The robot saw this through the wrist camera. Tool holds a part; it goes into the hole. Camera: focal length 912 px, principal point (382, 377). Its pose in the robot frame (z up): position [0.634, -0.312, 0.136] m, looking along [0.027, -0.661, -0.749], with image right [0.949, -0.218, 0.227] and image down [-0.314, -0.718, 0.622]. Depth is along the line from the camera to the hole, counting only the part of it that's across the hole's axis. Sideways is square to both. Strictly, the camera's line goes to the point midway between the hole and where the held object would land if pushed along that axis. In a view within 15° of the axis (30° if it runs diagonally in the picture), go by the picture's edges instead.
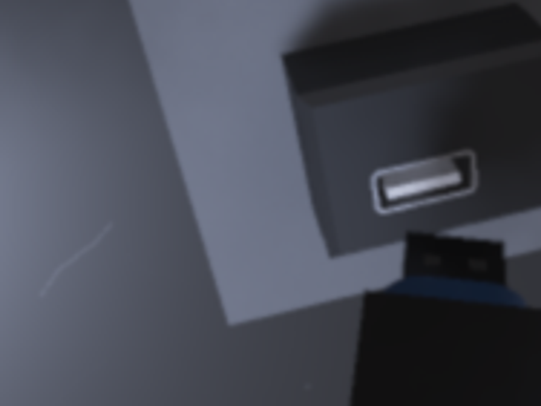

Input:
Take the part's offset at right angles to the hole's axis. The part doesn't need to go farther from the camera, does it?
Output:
No, it doesn't.
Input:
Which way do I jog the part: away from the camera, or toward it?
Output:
toward
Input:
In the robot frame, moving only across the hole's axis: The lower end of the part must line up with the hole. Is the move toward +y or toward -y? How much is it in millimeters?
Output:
+y, 3.7 mm
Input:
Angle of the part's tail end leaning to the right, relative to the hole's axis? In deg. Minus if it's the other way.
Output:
-16
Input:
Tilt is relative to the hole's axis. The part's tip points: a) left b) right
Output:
b
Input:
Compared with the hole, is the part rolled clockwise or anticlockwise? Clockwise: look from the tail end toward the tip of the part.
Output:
Clockwise
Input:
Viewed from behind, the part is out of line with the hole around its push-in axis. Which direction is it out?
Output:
Clockwise
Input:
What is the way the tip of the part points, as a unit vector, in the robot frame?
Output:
[0.29, -0.01, -0.96]
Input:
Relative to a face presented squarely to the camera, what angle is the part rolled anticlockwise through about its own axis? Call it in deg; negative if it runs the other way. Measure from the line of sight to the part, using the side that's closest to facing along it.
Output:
-7
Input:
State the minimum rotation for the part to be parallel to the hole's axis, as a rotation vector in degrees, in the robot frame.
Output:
[1, 17, 0]
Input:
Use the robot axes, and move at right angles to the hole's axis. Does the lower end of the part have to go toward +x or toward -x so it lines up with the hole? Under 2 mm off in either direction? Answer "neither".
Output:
neither
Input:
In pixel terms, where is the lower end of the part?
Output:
(453, 250)
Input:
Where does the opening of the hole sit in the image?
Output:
(425, 182)
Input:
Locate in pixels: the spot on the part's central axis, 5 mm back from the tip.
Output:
(452, 274)
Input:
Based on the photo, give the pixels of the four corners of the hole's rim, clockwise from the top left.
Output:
(374, 175), (471, 152), (473, 188), (379, 211)
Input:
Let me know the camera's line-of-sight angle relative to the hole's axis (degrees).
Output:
32 degrees
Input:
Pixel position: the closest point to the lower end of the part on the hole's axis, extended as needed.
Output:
(448, 224)
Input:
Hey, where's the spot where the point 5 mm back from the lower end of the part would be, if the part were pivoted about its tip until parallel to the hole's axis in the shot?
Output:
(465, 272)
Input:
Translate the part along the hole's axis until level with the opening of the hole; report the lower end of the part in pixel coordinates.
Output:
(429, 207)
